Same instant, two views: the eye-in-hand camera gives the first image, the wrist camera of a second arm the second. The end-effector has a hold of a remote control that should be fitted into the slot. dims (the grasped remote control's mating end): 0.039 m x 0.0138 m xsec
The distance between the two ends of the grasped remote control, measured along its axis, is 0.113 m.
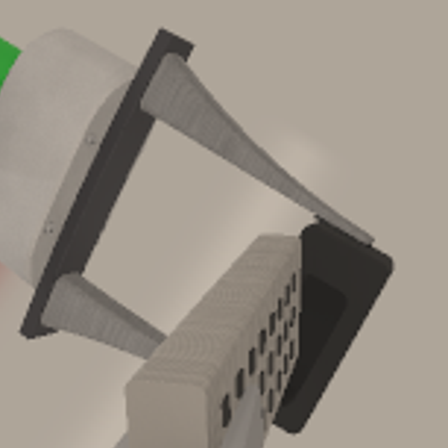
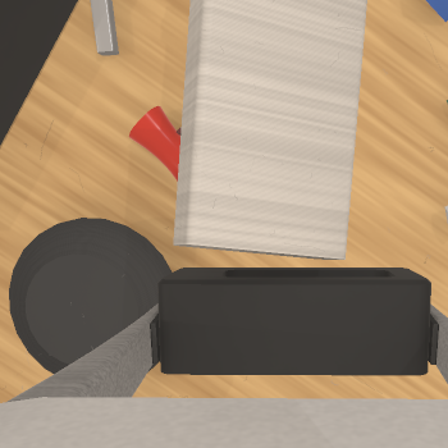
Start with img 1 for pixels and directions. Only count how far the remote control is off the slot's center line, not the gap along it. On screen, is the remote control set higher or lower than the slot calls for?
higher
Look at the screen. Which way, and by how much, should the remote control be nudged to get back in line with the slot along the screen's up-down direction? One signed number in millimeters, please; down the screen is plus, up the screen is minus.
+14.9 mm
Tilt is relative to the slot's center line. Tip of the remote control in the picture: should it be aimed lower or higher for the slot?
lower
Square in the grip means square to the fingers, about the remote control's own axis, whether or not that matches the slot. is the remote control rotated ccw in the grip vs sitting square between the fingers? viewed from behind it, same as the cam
no
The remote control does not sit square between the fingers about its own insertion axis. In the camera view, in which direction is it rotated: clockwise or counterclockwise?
Clockwise
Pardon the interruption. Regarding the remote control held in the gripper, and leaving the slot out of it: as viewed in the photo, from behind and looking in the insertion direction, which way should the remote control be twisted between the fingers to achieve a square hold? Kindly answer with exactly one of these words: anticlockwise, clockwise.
anticlockwise
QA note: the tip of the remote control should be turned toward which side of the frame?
Right
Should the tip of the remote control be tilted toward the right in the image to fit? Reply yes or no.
yes
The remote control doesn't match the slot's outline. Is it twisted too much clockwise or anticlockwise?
anticlockwise
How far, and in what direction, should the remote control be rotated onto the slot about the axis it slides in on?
25 degrees clockwise
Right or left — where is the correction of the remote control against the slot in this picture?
Right
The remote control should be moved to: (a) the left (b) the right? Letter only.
b
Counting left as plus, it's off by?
4.0 mm
